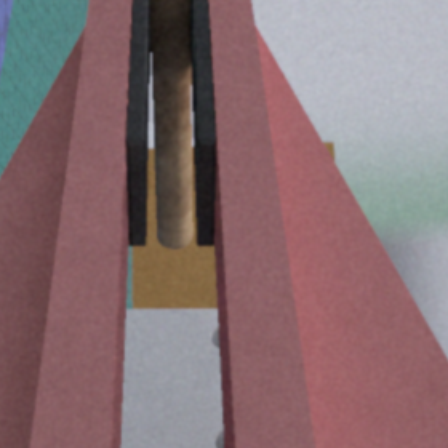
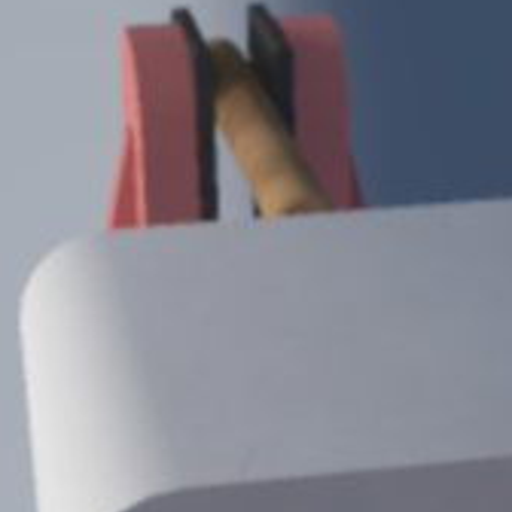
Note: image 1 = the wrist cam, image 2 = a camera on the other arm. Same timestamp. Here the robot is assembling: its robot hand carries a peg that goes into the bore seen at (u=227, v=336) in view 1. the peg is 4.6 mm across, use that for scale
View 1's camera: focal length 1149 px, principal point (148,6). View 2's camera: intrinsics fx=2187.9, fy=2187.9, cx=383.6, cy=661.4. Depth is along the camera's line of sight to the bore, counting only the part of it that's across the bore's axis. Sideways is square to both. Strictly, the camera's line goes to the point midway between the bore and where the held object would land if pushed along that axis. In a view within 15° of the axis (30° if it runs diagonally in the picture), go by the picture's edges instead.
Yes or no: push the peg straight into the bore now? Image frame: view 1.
No. Swing the peg's rear end 2° further from the camera, pivoting on its tip. Shift the peg 7.4 mm to the right and 4.7 mm further from the camera. Then slide it straight in.

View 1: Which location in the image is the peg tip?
(174,237)

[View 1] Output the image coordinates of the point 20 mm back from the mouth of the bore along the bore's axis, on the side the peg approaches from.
(230,236)

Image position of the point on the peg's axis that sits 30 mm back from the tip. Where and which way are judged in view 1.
(170,55)

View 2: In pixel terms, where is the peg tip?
(308,229)

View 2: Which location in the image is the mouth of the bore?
(255,314)

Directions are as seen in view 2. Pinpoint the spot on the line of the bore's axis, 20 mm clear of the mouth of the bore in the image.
(205,196)

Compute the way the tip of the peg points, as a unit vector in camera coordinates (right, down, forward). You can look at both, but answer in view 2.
[0.20, 0.49, -0.85]

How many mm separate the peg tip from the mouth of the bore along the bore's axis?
24.2 mm

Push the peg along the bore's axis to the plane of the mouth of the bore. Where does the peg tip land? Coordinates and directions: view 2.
(383,373)

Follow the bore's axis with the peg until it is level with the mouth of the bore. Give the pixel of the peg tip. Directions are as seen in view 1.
(175,361)

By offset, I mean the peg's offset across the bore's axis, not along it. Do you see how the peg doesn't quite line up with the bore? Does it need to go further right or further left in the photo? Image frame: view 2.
It needs to go further left.
